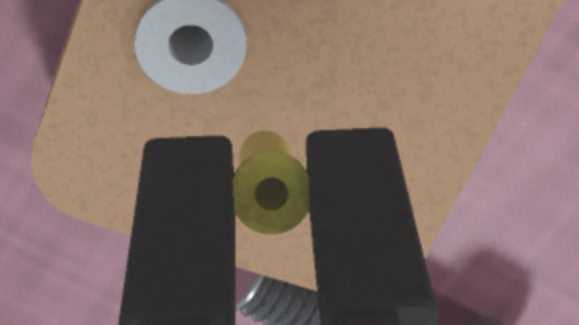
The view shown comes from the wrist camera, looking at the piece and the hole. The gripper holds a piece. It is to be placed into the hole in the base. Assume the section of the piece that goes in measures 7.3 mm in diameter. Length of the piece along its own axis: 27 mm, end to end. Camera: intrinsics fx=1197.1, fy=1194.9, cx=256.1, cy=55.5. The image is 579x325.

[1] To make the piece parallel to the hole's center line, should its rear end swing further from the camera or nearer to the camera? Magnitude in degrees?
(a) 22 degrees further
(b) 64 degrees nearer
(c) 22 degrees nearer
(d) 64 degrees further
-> a

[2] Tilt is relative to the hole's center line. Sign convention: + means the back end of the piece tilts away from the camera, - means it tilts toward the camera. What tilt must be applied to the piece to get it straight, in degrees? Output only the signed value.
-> +22

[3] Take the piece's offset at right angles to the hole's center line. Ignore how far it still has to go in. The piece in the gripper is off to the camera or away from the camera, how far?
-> Away from the camera, 1.5 mm.

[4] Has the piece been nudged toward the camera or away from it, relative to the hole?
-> Away from it
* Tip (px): (264,155)
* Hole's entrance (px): (190,45)
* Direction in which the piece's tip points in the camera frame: [-0.02, -0.08, 1.00]
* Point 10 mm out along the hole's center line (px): (188,73)
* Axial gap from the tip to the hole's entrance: 31.9 mm
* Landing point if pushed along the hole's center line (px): (260,54)
